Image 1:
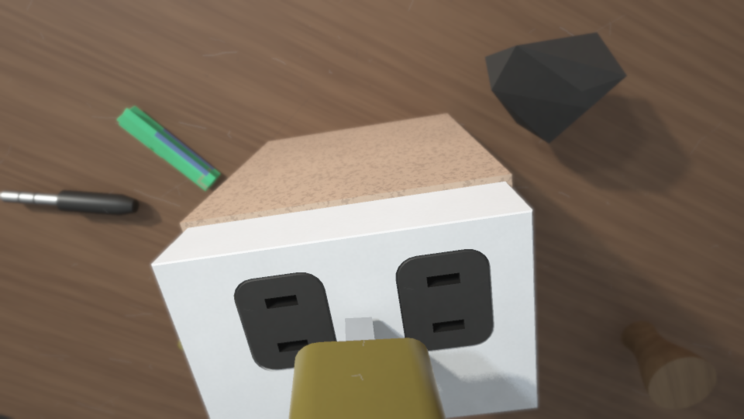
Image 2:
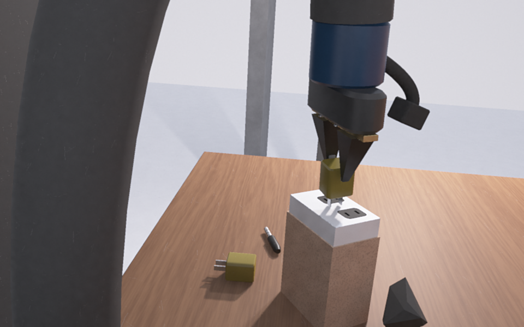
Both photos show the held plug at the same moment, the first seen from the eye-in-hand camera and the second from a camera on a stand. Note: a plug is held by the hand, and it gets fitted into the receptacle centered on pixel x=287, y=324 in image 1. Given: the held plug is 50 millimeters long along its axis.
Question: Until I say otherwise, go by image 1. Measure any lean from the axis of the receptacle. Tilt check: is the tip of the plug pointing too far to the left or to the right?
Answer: left
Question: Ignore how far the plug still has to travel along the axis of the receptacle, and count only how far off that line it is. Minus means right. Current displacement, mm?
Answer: -17 mm
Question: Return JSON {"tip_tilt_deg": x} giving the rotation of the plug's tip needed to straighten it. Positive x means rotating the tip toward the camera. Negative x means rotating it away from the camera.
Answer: {"tip_tilt_deg": -4}
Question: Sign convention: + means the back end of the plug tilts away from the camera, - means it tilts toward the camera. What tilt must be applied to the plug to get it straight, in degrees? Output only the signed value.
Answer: -4
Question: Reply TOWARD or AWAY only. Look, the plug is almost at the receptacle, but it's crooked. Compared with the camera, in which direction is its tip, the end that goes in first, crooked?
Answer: TOWARD
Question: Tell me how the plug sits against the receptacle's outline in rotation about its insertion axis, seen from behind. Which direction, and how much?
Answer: Clockwise, 9 degrees
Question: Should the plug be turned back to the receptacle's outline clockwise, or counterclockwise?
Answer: counterclockwise
